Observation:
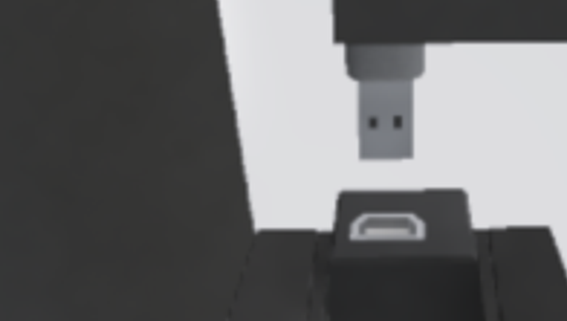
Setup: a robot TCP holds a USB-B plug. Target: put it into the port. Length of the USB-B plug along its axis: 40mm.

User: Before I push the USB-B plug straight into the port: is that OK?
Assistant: Yes. It's lined up and straight, so slide it straight in.
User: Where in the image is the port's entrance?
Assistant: [387, 226]
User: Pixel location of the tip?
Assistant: [386, 152]
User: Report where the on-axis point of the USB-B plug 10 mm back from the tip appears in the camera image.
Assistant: [385, 86]
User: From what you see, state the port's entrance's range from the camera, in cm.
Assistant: 17.8 cm
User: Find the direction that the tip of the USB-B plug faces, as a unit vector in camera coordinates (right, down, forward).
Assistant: [0.04, 0.92, 0.40]
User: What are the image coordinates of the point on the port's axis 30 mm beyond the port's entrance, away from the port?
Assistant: [384, 28]
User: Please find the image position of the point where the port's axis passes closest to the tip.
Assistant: [386, 152]
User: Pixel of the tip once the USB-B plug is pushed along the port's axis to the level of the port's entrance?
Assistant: [387, 226]
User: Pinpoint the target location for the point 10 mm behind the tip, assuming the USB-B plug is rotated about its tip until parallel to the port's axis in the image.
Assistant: [385, 86]
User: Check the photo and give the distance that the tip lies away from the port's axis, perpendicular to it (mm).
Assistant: 0.0
